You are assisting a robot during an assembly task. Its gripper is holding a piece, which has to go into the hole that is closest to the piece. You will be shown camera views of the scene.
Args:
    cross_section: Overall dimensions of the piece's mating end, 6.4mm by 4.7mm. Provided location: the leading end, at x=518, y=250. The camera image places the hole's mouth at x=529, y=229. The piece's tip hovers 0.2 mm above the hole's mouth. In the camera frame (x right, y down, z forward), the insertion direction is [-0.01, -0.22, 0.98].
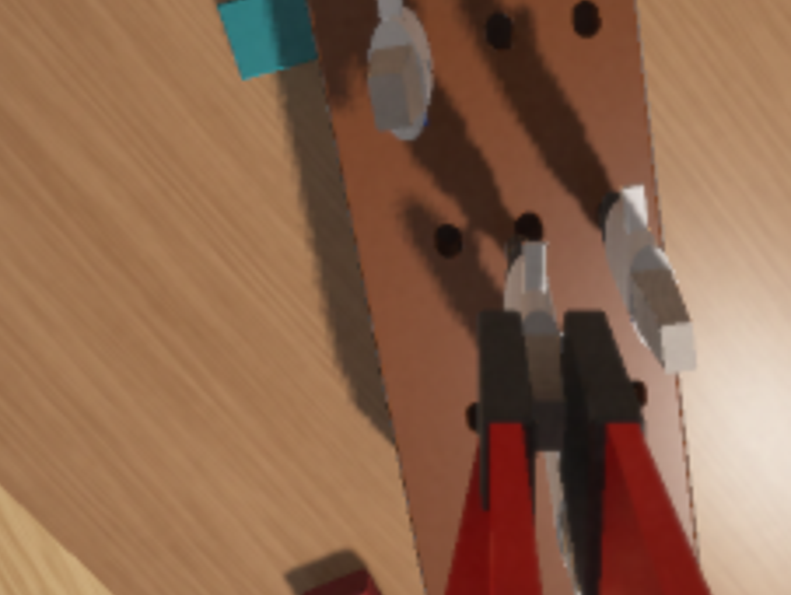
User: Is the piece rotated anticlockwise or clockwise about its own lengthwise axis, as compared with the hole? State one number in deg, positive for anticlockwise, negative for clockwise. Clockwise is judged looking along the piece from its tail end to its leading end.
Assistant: -9
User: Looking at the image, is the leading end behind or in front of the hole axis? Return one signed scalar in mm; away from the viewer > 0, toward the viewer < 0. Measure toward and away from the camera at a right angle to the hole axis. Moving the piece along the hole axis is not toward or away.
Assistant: 3.7
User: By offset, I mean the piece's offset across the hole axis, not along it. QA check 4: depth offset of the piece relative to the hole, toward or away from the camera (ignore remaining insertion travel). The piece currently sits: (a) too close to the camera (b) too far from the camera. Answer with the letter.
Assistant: b
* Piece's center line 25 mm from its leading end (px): x=527, y=306
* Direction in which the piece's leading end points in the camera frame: [0.00, -0.21, 0.98]
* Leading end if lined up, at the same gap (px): x=529, y=229
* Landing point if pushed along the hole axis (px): x=518, y=249
